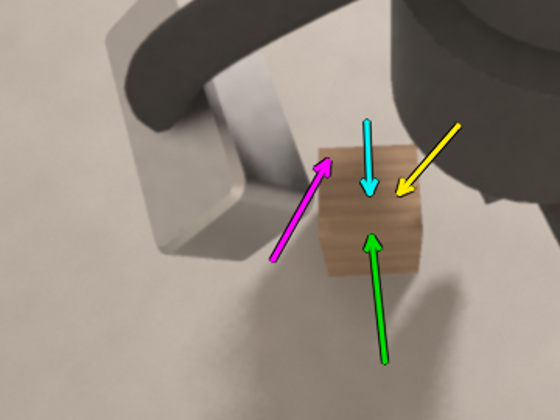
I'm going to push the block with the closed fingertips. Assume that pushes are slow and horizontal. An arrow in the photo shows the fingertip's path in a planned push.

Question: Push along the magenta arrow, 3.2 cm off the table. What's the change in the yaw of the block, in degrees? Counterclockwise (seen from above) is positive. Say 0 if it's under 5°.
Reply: -20
